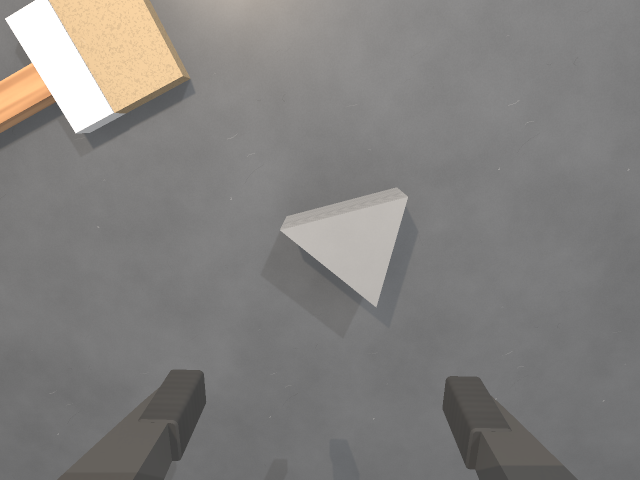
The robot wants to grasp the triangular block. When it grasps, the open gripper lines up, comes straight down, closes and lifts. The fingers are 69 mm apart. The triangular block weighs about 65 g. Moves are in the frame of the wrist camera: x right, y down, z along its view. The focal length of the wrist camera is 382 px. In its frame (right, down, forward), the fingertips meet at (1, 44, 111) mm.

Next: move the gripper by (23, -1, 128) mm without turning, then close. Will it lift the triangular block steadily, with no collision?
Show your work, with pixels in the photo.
Open fingertips: (304, 306) and (414, 308)
Their height above the table: 17 mm
Way in: clear.
Between the pads: nothing. They close 4 mm to the side of it.
Answer: No.
